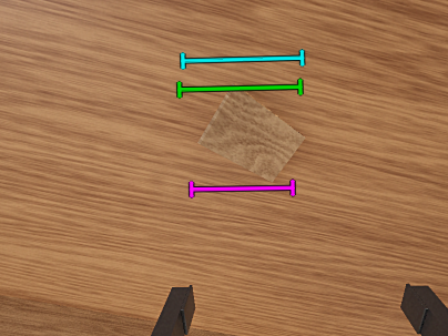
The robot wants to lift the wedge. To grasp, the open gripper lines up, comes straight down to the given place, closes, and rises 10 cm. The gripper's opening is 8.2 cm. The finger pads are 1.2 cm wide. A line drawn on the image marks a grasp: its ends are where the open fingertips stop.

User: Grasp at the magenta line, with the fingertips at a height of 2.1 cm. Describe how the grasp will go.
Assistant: The fingers miss it, and close on air.
